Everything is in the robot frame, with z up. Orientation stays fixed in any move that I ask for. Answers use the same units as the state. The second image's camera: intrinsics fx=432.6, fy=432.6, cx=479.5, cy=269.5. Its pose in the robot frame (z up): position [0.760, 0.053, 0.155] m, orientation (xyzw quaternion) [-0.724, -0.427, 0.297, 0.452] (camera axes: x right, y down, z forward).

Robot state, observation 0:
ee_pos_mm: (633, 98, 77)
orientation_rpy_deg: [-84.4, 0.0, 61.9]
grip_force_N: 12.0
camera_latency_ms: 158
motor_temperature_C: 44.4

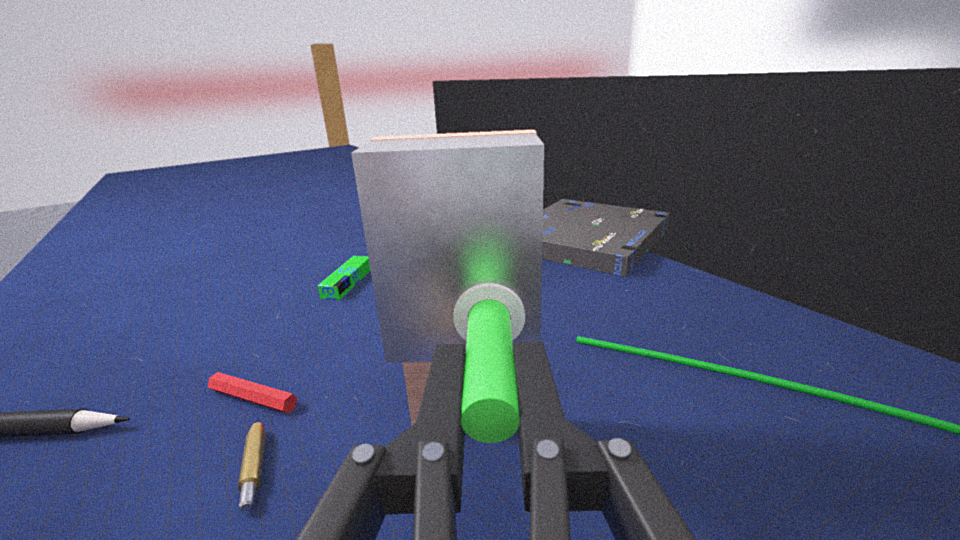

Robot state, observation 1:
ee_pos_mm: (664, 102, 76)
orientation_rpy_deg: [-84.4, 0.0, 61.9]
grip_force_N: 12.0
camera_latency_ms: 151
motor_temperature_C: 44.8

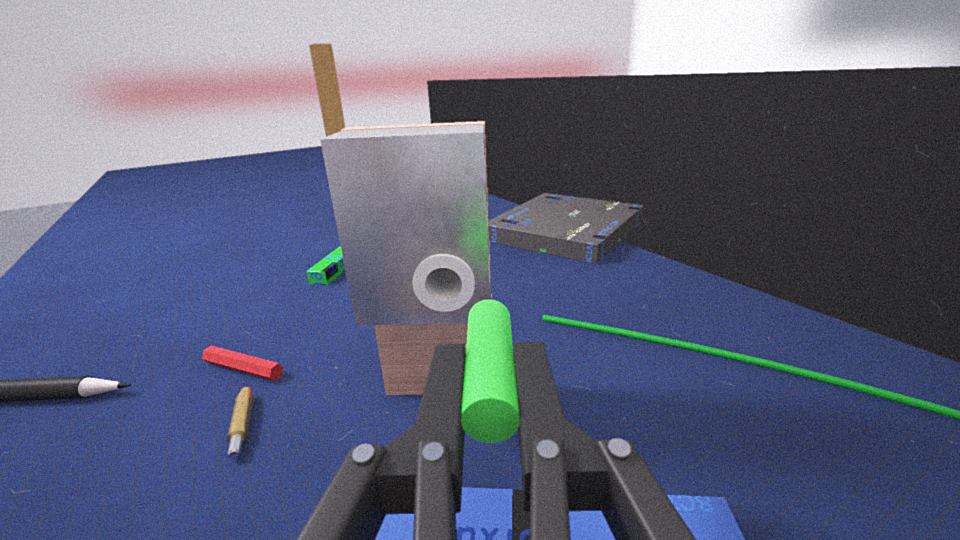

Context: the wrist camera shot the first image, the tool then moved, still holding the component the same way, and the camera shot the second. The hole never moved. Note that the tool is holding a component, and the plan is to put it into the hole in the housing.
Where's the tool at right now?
(664, 102, 76)
